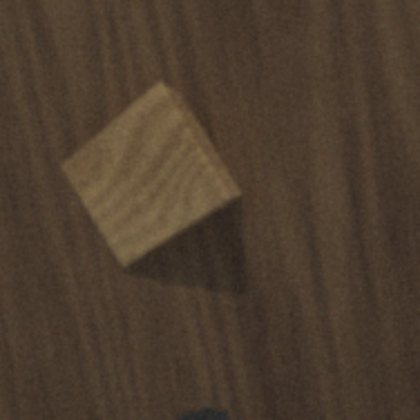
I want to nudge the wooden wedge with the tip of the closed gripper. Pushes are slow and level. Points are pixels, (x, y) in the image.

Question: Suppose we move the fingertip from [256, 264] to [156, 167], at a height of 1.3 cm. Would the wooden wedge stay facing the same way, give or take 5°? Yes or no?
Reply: Yes
